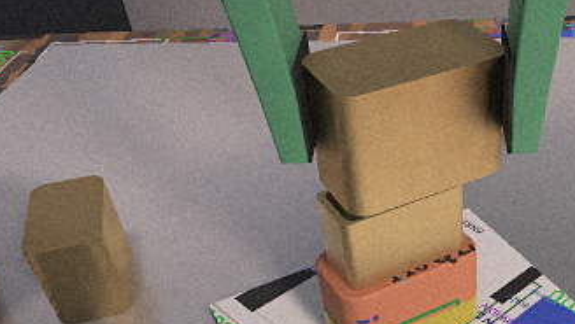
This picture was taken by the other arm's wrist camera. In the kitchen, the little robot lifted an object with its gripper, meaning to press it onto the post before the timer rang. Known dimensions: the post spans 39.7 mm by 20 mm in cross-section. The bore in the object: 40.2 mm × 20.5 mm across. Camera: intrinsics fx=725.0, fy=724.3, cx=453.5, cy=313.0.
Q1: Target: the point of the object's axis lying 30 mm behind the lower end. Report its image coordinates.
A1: [405, 61]
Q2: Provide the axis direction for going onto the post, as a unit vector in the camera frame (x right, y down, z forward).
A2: [0.03, 0.74, 0.67]
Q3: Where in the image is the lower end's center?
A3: [411, 171]
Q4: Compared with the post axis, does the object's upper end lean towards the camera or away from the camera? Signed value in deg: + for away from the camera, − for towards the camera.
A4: -1.7
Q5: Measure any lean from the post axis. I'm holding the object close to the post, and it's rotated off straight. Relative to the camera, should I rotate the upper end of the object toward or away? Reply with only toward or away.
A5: away
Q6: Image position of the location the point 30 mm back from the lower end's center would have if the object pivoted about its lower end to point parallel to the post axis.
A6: [402, 60]
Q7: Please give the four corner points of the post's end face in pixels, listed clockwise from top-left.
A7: [312, 194], [431, 154], [466, 183], [342, 227]
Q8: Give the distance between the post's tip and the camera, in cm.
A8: 21.4 cm
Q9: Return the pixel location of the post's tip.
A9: [389, 188]
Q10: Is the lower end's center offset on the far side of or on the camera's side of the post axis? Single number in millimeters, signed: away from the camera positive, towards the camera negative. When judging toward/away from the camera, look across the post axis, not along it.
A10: -14.4
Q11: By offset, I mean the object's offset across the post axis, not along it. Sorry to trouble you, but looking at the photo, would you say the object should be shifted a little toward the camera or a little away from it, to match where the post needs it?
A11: away
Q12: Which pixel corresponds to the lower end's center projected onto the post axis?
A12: [385, 145]
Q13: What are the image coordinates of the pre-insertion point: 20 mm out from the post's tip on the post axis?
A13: [383, 126]
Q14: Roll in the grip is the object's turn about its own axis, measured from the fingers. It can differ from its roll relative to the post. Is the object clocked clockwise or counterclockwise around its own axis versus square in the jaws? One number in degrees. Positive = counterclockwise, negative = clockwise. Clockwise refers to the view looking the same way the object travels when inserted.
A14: 29.2
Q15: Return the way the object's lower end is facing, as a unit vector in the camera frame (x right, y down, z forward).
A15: [0.00, 0.72, 0.69]
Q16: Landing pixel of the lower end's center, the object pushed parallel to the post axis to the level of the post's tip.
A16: [414, 215]
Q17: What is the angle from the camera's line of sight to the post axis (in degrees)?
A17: 57.7 degrees
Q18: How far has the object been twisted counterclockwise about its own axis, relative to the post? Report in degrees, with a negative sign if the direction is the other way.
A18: -0.3
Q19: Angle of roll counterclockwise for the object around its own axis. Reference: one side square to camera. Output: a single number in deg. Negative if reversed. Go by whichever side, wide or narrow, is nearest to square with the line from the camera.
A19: 27.2
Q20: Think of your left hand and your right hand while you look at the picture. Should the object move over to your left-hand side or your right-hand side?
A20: It should move over to the left-hand side.
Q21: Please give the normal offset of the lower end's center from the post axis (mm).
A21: 15.8 mm
